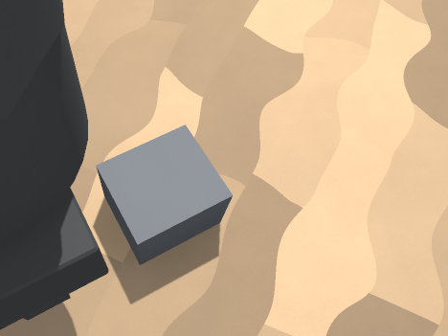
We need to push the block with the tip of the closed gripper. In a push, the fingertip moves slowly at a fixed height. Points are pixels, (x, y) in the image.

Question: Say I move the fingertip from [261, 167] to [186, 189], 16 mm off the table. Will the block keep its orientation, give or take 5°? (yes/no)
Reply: yes
